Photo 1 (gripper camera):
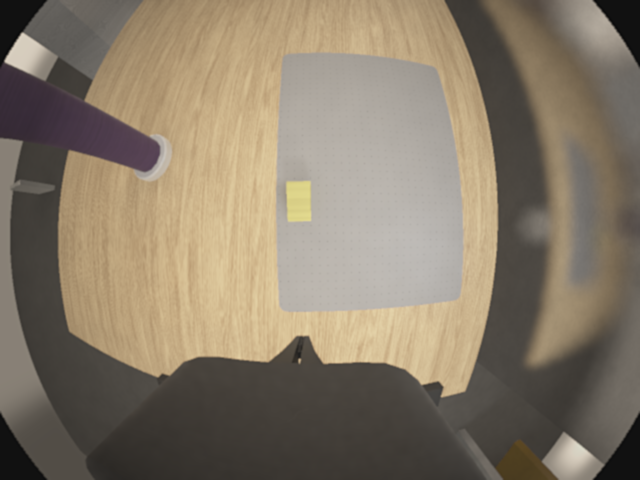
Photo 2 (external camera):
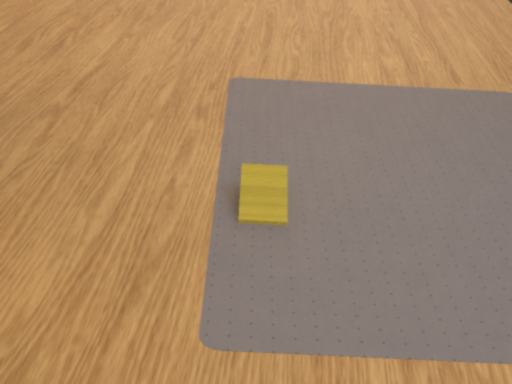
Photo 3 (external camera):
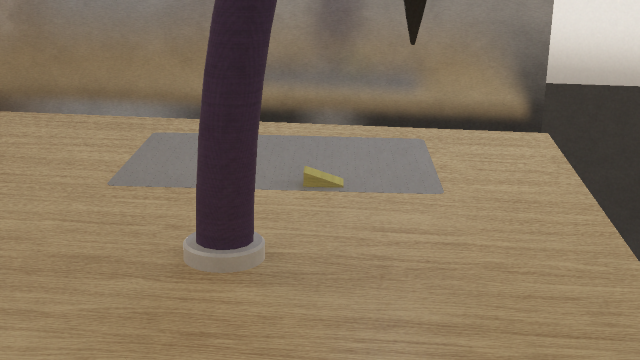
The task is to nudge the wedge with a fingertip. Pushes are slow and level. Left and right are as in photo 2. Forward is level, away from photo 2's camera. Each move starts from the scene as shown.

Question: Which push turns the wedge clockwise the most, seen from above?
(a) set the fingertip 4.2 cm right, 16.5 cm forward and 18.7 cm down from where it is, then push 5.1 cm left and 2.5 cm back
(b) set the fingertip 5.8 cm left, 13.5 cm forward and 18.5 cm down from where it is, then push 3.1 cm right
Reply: (b)
